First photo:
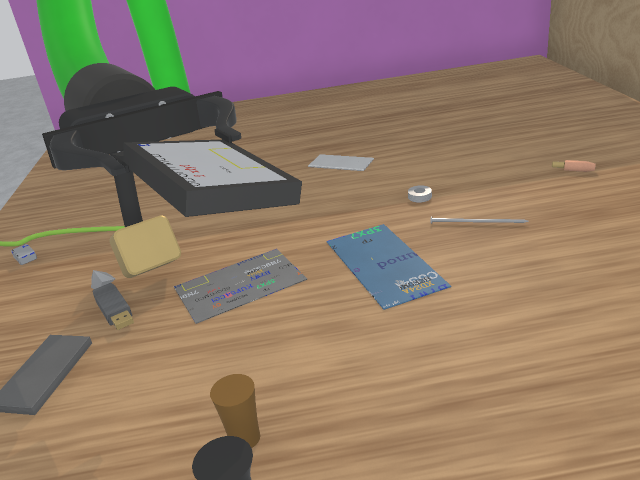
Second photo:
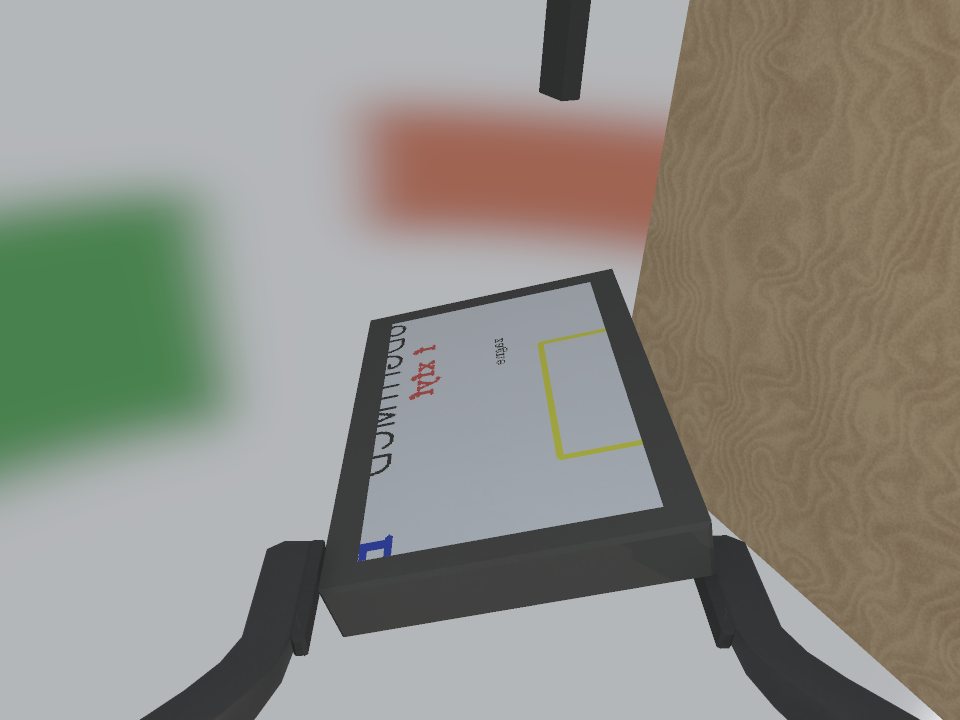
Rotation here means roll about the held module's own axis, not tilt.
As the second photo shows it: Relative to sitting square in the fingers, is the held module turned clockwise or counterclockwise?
counterclockwise
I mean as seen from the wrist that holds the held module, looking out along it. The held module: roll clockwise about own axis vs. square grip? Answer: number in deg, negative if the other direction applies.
-13
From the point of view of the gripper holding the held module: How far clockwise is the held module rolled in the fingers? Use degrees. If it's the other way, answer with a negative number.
-13
